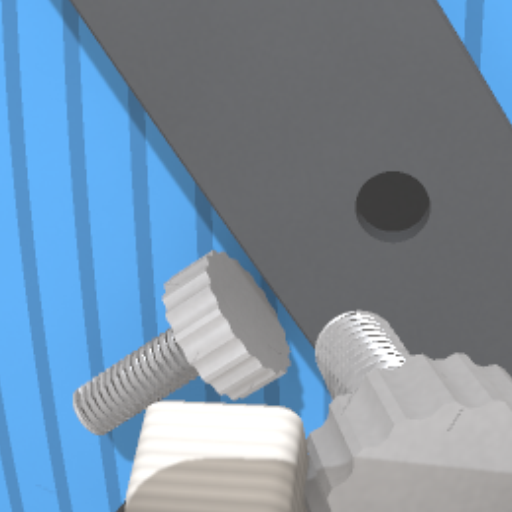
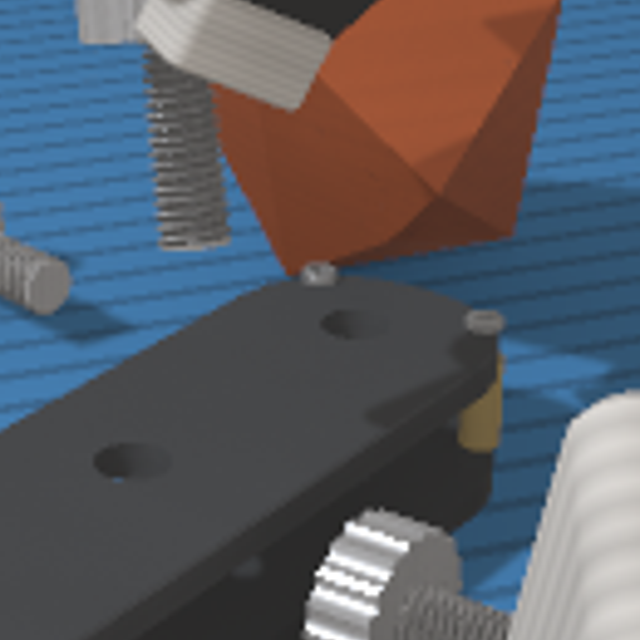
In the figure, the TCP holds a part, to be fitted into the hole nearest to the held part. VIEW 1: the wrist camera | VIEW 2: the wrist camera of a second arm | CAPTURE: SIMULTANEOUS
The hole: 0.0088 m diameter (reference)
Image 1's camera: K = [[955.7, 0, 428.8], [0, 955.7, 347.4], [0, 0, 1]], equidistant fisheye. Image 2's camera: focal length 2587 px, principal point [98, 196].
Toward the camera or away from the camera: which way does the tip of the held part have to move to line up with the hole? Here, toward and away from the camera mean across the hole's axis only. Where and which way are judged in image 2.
away

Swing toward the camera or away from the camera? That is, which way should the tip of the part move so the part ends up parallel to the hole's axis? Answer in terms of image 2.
away

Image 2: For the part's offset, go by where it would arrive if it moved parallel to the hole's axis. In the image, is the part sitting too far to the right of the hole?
Yes

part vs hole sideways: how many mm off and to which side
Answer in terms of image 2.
7 mm, right
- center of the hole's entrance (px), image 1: [392, 207]
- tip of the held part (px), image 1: [354, 347]
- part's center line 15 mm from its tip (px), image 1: [398, 424]
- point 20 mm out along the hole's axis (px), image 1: [392, 267]
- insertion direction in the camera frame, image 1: [-0.03, -0.43, 0.90]
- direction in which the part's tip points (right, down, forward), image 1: [-0.30, -0.41, 0.86]
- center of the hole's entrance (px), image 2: [133, 461]
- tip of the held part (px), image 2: [195, 245]
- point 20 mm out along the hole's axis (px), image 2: [131, 291]
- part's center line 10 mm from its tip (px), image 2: [185, 149]
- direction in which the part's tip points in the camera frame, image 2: [0.11, 0.99, 0.12]
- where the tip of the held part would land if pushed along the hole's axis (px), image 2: [195, 466]
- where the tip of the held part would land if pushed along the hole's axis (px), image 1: [362, 254]

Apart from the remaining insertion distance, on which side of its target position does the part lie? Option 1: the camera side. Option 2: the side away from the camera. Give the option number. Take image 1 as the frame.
2

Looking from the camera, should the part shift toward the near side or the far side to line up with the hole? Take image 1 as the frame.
Near side
